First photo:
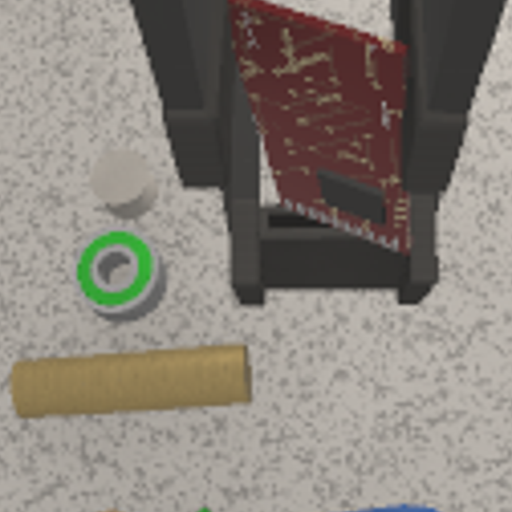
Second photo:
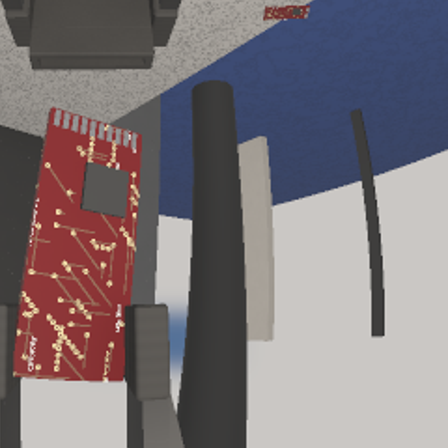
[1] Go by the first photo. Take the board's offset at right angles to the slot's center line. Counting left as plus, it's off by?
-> -1.8 mm
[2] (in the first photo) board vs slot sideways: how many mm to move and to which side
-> 1.8 mm, left
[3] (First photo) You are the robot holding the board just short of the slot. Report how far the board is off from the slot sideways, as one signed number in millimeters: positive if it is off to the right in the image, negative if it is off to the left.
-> +1.8 mm
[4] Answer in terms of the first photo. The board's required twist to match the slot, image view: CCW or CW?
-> CCW
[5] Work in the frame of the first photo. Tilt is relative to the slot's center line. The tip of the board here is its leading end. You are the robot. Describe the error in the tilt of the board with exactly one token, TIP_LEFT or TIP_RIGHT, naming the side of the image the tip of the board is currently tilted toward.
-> TIP_RIGHT
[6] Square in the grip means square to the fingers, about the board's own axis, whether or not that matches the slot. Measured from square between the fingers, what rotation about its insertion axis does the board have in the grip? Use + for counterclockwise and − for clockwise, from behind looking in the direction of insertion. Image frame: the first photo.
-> -24°
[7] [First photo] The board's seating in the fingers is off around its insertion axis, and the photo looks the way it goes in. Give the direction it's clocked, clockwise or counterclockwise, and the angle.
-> clockwise, 24°
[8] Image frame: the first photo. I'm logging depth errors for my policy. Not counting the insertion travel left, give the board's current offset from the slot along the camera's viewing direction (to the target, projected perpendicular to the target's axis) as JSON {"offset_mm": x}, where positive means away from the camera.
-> {"offset_mm": -5.8}
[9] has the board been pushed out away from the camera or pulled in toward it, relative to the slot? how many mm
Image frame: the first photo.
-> pulled in toward the camera, 5.8 mm
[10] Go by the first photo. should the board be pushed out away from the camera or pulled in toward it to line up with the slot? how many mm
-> pushed out away from the camera, 5.8 mm
